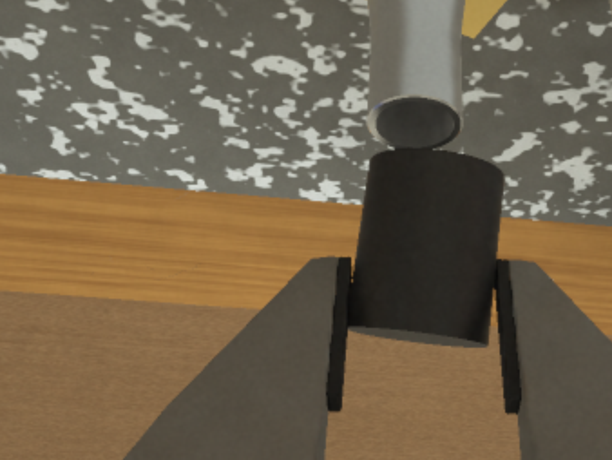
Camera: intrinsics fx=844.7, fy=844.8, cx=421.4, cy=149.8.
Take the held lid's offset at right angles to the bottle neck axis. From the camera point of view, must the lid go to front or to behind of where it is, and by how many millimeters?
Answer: To front, 4.2 mm
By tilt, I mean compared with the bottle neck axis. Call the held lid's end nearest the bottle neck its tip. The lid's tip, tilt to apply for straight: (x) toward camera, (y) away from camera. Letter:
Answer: y
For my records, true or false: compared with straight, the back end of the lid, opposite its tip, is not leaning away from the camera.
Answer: False
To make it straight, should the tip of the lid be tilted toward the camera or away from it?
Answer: The tip should be tilted 17° away from the camera.
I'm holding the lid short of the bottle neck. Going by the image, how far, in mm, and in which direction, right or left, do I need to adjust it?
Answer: 3.6 mm, left
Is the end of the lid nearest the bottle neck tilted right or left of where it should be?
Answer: right
